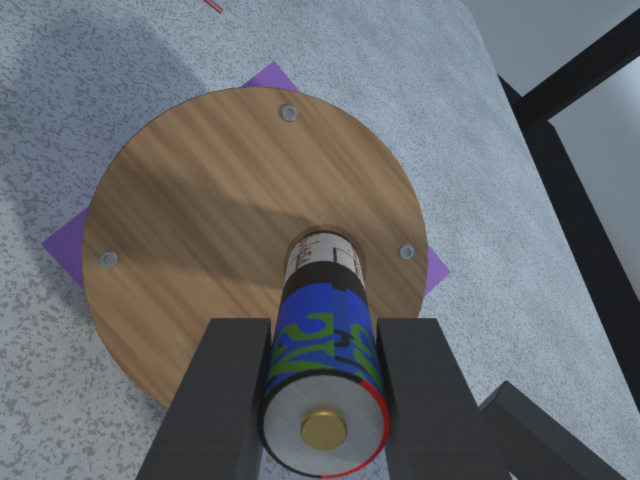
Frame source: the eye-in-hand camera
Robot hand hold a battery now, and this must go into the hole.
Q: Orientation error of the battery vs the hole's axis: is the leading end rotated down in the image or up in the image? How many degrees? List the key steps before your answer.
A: Leading end at (323, 267)
50 mm back along its center line: (323, 359)
If it were straight, that would be at (367, 266)
The difference has a component of 94.1 px down in the image
At about 5.19 px/mm, that's 94.1 / 5.19 = 18.1 mm
Its back end leans asin(18.1 / 50) = 21° that way, so its leading end points up in the image
=> 21° up
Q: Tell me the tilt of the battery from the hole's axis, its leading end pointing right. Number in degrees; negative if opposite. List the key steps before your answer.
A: Leading end at (323, 267)
50 mm back along its center line: (323, 359)
If it were straight, that would be at (367, 266)
The difference has a component of 39.6 px left
At about 5.05 px/mm, that's 39.6 / 5.05 = 7.8 mm
Its back end leans asin(7.8 / 50) = 9° that way, so its leading end points right
=> +9
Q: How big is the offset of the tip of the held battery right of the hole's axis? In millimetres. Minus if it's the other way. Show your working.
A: Leading end at (323, 267), hole at (325, 266)
Gap along the axis ≈ 5.0 mm
Pushed straight in, it lands at (321, 267)
Its miss has a component of 4.6 px left
Scale that way ≈ 3.26 px/mm
Offset = 4.6 / 3.26 = 1.4 mm
=> -1.4
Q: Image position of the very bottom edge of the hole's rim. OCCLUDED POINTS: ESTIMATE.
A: (325, 303)
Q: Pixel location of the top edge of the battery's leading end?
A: (323, 232)
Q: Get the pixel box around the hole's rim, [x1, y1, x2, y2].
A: [288, 229, 361, 303]
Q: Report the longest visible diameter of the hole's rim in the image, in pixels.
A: 74
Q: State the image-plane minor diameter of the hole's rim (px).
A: 72
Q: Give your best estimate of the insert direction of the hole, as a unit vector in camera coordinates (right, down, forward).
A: [-0.17, 0.04, 0.98]
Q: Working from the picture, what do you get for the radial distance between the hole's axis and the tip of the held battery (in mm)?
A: 1.4
